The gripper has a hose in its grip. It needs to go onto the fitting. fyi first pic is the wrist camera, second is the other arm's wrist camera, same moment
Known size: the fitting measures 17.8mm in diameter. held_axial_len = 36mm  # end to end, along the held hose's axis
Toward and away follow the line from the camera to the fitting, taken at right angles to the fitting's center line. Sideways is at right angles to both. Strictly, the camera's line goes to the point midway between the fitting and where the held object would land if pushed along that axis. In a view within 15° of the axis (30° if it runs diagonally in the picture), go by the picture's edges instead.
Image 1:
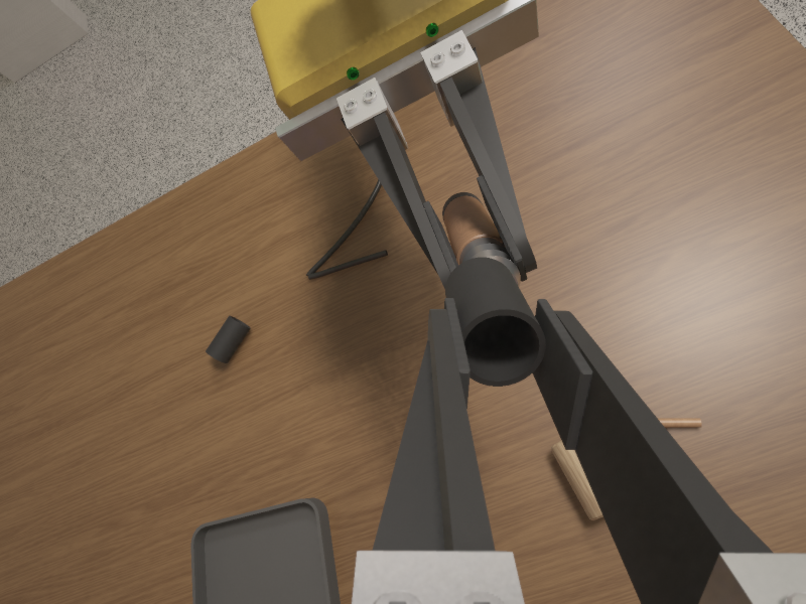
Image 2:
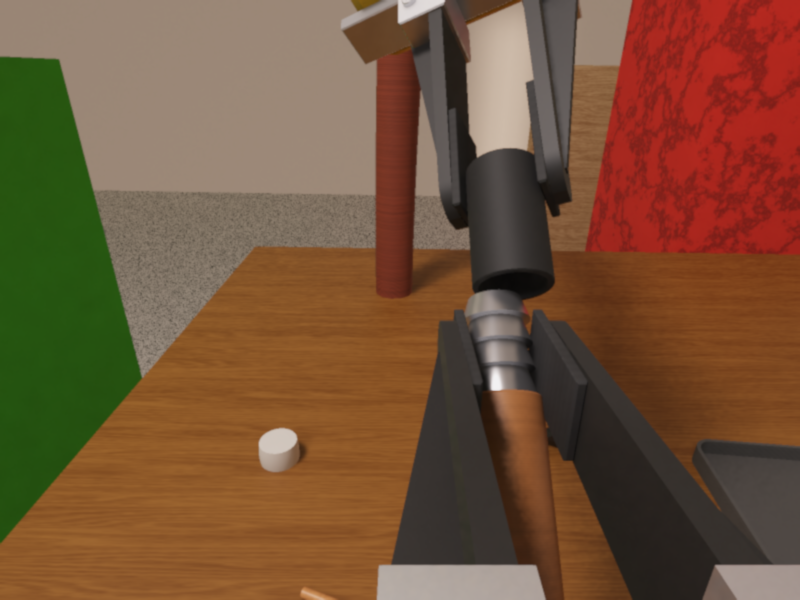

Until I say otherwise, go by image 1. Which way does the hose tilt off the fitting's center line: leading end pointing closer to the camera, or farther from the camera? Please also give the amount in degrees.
0.0°

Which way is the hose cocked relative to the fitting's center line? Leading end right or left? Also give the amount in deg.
0.0°

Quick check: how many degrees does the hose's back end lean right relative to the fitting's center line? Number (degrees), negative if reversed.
0.0

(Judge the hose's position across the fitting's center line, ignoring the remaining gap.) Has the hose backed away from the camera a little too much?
No

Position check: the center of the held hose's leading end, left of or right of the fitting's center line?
left
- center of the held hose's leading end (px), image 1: (479, 289)
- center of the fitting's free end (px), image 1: (496, 289)
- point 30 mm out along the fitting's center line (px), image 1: (516, 335)
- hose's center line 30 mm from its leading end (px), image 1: (496, 336)
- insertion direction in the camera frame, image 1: [-0.01, -0.43, 0.90]
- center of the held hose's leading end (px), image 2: (513, 287)
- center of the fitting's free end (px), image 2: (494, 300)
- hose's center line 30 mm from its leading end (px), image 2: (504, 190)
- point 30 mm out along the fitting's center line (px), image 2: (487, 204)
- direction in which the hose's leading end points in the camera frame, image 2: [0.00, 0.93, -0.37]
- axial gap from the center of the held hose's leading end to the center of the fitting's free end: 2.4 mm
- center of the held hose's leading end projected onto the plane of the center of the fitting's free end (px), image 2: (513, 295)
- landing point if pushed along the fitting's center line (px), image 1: (478, 286)

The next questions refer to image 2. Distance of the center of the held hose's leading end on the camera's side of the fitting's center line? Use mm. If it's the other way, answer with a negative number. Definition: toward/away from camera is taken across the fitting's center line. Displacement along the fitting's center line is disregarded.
+2.2

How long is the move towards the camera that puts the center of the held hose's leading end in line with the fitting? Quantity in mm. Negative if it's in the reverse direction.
-2.2
